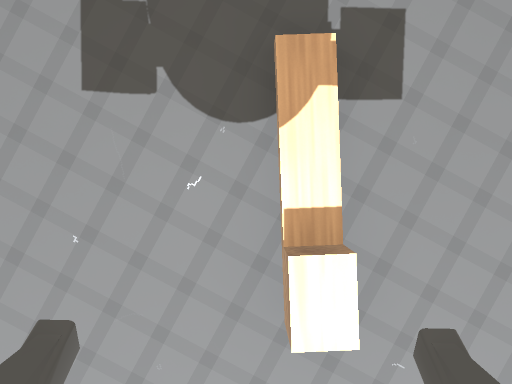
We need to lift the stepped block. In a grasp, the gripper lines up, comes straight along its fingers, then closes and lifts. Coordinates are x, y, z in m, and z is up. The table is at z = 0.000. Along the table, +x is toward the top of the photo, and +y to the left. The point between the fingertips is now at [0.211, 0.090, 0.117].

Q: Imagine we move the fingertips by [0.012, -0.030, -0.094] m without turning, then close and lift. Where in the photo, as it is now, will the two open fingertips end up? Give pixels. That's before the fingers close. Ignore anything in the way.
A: [227, 234] and [406, 238]

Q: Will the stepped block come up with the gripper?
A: Yes.

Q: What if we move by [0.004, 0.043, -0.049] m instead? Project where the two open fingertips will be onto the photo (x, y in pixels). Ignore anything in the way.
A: [4, 275] and [236, 280]
